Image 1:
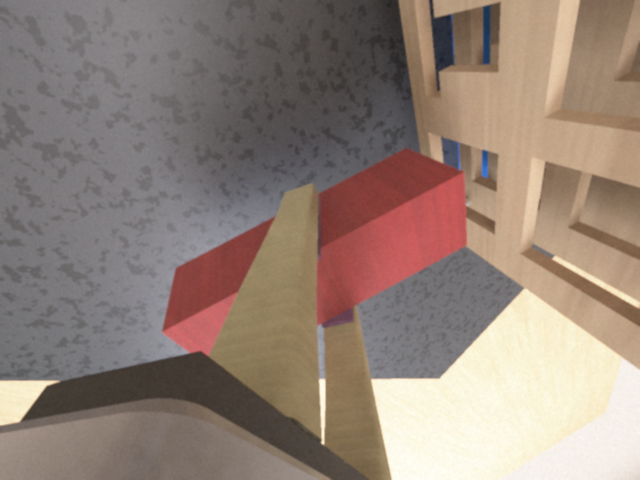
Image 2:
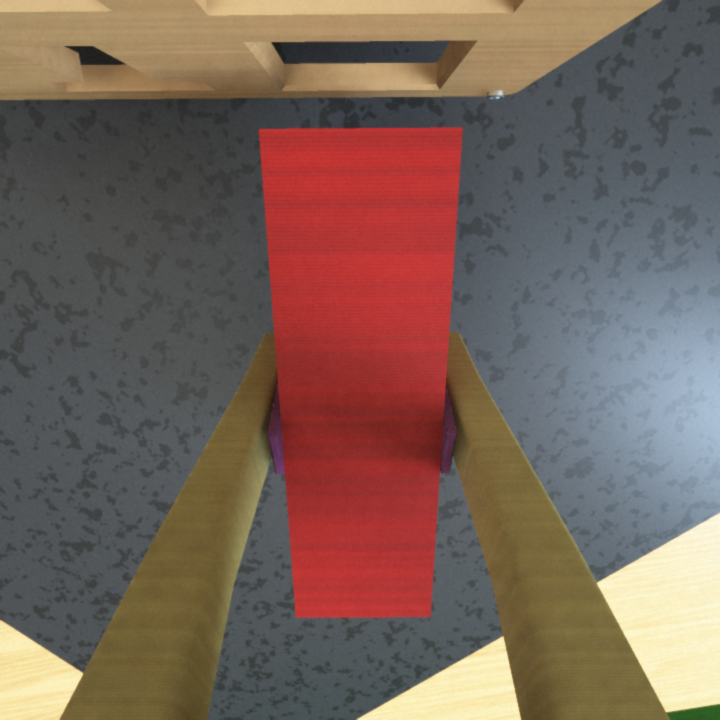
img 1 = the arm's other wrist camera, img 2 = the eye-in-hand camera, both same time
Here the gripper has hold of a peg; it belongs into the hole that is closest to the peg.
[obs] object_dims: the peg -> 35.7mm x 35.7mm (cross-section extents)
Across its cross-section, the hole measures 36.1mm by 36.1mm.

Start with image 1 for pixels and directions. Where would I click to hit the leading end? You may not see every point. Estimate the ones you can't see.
(435, 194)
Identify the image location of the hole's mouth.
(460, 181)
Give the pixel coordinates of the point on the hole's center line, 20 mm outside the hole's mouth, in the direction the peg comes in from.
(421, 202)
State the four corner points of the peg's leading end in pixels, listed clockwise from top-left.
(406, 147), (464, 171), (467, 244), (417, 209)
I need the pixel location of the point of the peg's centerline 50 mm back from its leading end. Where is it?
(335, 247)
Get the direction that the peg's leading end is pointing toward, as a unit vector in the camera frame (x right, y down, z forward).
[0.88, -0.47, 0.04]
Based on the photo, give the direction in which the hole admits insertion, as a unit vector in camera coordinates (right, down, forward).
[0.88, -0.47, 0.04]
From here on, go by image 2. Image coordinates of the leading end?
(360, 139)
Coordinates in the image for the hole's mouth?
(360, 70)
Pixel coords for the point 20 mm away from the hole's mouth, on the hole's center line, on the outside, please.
(361, 177)
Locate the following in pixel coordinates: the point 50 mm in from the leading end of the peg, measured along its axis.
(361, 360)
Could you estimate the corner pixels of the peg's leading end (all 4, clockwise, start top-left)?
(258, 128), (462, 127), (432, 146), (289, 147)
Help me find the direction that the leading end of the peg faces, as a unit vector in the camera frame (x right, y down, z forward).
[-0.01, -0.94, -0.35]
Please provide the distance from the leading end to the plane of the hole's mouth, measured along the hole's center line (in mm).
13 mm
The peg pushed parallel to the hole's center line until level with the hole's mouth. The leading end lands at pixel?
(360, 70)
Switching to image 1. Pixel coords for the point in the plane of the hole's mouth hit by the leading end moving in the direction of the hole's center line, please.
(460, 181)
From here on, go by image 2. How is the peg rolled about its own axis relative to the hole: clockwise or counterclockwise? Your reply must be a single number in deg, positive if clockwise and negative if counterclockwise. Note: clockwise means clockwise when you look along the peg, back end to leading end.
0.0
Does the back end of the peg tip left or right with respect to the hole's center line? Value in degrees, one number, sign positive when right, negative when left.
0.0
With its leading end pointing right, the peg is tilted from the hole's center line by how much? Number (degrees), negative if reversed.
0.0
